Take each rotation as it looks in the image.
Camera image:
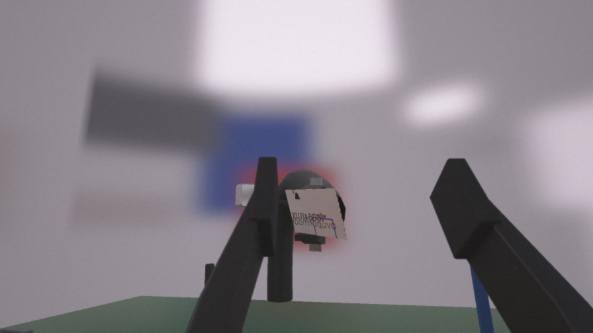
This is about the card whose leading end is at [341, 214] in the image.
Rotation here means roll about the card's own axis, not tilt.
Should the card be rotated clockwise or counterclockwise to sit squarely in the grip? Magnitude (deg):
Clockwise, 18°
